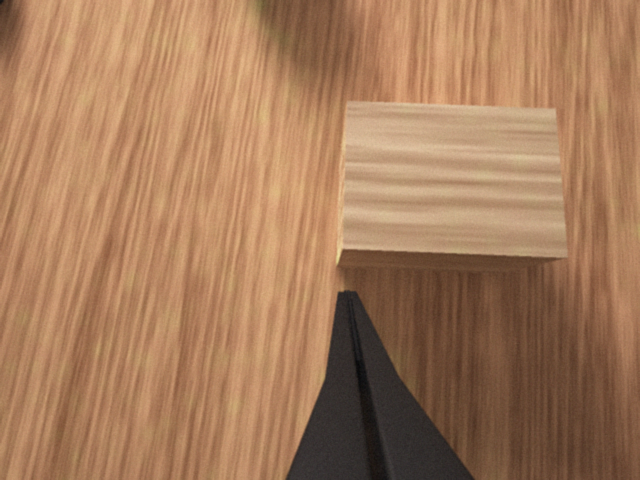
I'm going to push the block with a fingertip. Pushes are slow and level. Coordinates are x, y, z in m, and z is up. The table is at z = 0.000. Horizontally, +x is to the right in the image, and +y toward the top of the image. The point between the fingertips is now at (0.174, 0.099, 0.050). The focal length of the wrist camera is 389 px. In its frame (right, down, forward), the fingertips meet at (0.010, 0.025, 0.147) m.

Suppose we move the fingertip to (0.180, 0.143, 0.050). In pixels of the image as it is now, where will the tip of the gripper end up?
(360, 194)

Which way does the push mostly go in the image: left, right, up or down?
up

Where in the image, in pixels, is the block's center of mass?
(432, 197)

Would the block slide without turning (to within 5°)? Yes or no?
No
